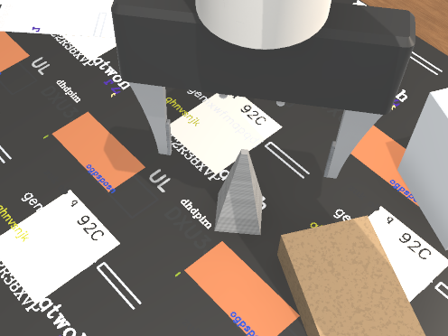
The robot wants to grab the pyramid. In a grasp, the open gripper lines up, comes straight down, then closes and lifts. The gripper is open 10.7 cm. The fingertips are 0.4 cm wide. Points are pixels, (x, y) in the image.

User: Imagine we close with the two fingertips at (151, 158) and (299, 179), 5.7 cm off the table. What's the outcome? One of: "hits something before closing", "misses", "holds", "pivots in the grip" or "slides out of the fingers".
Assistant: holds
